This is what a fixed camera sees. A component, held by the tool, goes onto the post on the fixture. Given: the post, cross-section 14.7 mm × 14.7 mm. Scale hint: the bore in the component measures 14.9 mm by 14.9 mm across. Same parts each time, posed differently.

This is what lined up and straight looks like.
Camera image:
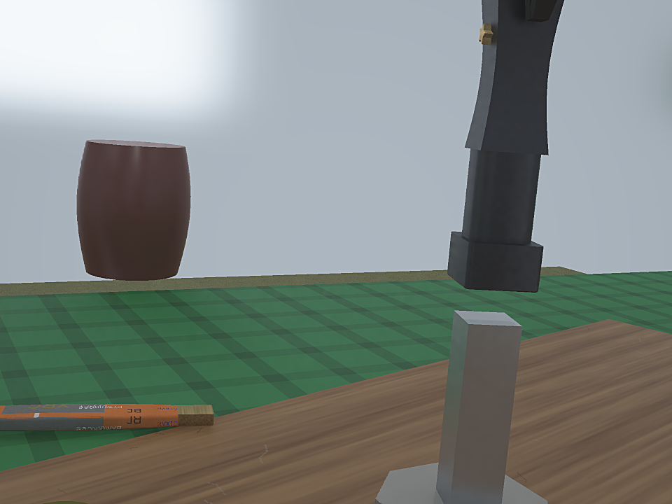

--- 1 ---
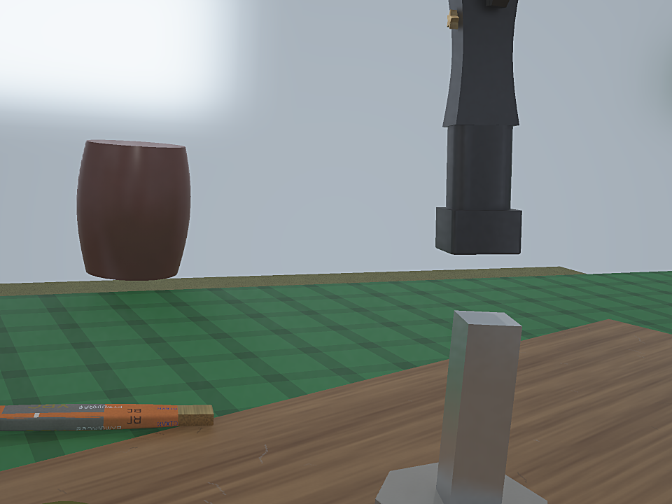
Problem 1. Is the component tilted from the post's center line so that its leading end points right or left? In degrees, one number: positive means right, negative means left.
4
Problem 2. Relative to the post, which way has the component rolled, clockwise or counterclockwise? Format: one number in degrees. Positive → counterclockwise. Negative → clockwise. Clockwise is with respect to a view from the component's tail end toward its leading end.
0
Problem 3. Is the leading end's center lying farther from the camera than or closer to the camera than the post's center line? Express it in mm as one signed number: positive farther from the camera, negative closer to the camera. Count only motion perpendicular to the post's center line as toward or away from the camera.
14.7
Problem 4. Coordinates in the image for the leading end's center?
(476, 250)

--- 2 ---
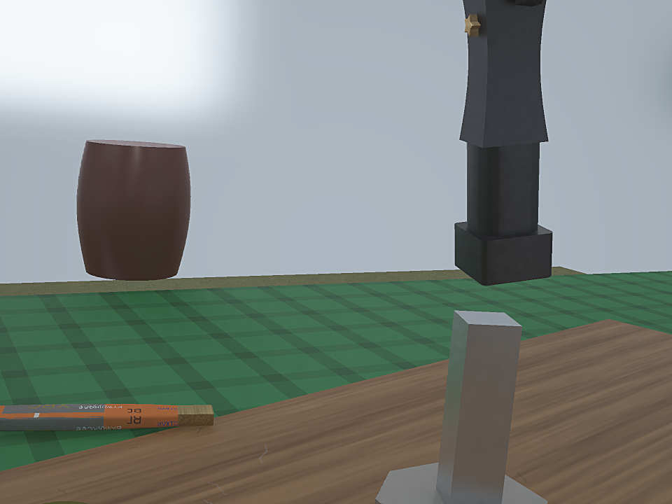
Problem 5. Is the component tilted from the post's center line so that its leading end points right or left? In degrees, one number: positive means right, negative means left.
5
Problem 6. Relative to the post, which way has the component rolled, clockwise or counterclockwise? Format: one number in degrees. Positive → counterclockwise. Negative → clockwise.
8
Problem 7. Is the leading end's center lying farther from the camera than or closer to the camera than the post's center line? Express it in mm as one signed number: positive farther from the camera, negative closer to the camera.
1.8
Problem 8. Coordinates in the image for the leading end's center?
(501, 270)

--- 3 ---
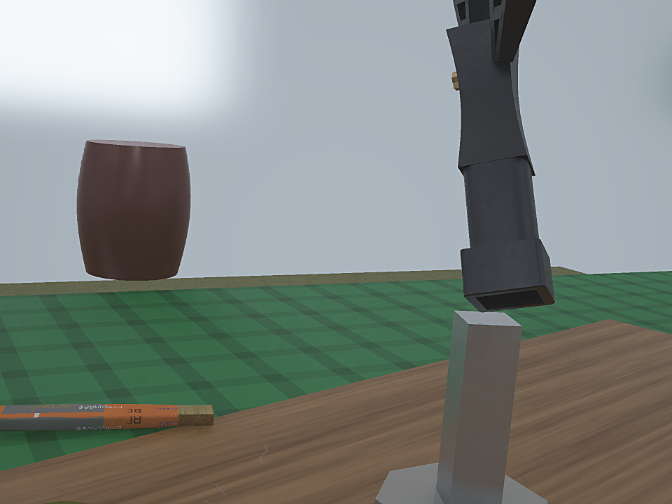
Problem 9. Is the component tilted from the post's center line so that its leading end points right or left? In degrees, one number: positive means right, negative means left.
11
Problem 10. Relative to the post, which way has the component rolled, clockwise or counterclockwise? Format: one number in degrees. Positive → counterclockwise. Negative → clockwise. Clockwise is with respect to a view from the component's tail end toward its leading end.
-29
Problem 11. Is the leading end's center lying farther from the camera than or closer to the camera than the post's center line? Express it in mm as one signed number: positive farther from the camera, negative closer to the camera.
-13.5
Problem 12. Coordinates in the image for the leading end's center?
(510, 300)

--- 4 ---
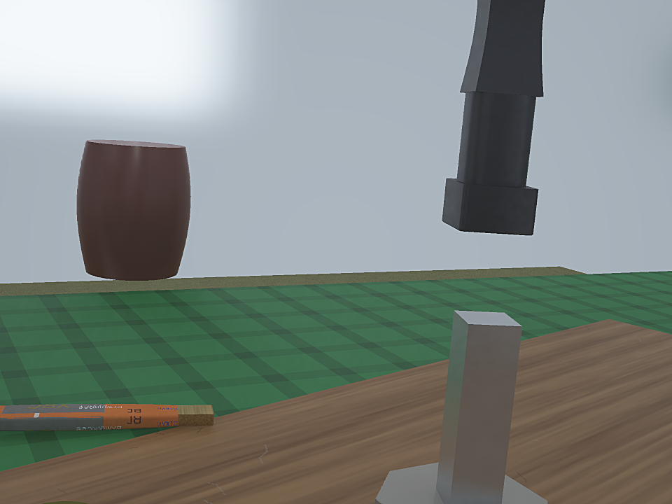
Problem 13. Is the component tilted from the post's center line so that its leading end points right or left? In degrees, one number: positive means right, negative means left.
0
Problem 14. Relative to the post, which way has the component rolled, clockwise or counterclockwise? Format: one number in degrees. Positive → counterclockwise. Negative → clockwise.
0
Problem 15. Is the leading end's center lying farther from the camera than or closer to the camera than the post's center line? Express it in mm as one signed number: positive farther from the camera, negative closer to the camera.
1.3
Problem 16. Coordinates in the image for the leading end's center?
(485, 228)

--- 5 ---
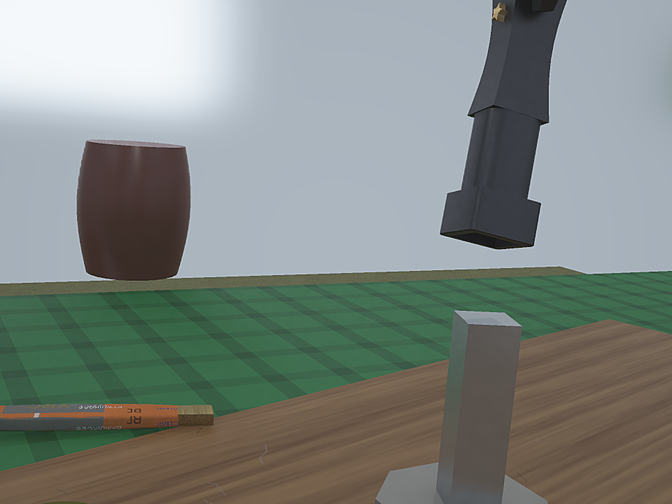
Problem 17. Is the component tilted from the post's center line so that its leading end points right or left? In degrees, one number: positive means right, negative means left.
-4
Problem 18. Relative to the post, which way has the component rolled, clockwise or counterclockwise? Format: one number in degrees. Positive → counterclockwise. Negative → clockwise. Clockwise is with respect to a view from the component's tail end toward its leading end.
11
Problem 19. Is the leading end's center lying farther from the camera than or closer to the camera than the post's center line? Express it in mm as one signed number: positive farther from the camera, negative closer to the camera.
8.9
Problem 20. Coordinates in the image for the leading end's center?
(485, 240)
